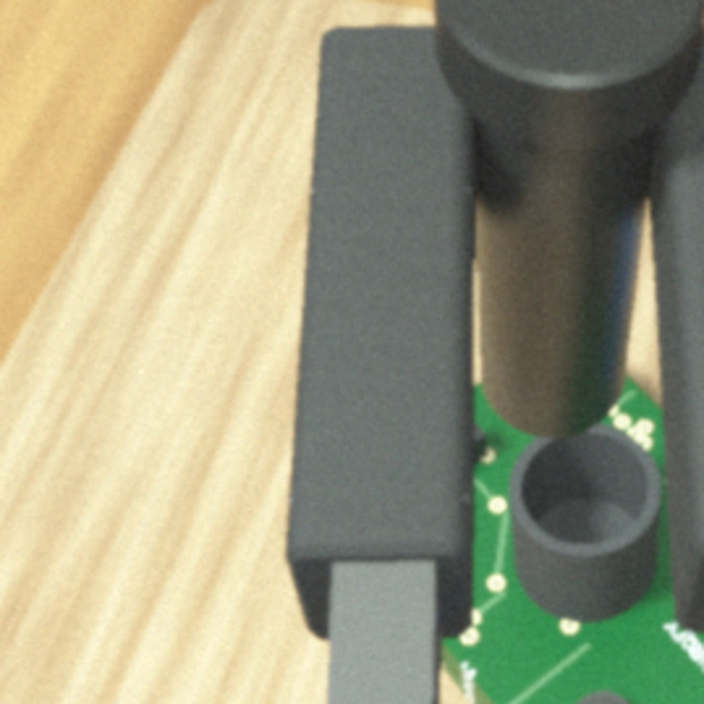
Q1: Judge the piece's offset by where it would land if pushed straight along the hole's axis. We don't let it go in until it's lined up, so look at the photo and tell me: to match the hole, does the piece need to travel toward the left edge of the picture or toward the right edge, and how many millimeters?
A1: Toward the right edge, 2.7 mm
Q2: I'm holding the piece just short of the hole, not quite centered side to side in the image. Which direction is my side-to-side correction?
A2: Rightward.
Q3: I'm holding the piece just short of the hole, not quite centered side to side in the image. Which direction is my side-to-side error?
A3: Leftward.
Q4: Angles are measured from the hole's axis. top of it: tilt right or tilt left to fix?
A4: left
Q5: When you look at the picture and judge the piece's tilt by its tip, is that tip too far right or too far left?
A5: The tip is too far left.
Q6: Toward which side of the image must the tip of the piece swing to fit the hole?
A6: Right
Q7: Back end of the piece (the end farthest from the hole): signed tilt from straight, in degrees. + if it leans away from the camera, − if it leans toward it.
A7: -8°
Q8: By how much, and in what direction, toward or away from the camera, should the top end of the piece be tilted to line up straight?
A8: 8° away from the camera
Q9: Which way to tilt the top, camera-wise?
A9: Away from the camera.
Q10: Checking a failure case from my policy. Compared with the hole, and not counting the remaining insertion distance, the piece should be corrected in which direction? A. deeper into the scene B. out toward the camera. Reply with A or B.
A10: A
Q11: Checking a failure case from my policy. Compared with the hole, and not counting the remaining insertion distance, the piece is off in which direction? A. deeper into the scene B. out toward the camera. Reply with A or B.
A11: B
